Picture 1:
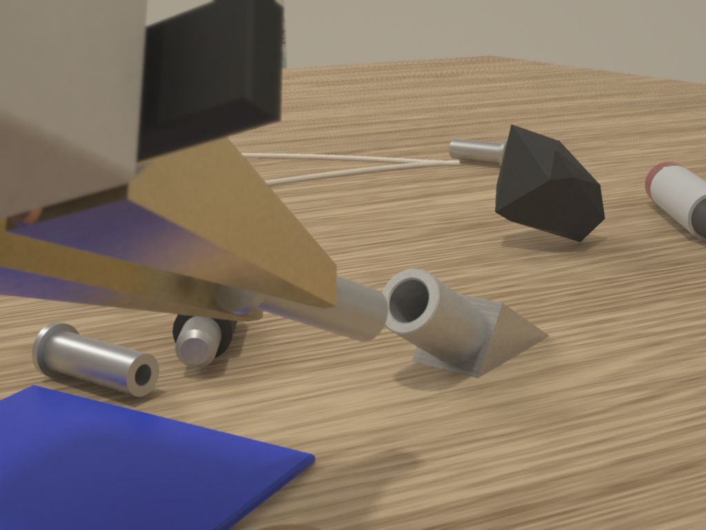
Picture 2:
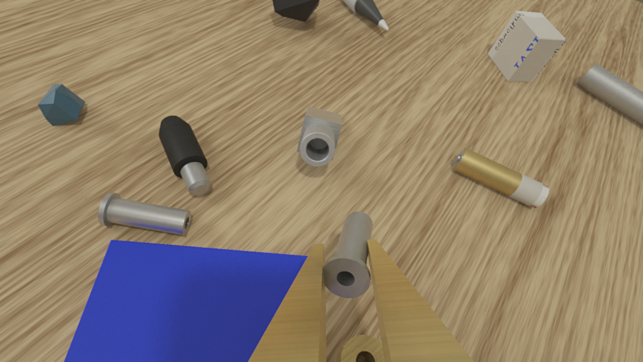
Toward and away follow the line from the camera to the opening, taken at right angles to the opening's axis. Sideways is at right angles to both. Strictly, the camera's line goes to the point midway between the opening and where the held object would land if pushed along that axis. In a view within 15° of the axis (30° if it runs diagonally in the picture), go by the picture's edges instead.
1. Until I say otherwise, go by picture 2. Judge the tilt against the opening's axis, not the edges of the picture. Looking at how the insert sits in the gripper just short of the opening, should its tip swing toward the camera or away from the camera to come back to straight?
Its tip should swing 3° away from the camera.
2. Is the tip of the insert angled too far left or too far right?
Too far right
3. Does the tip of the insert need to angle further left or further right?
Further left
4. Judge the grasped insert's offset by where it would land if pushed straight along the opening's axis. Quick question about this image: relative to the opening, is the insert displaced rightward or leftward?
It's displaced rightward.
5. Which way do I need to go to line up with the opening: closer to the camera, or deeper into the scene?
Closer to the camera.
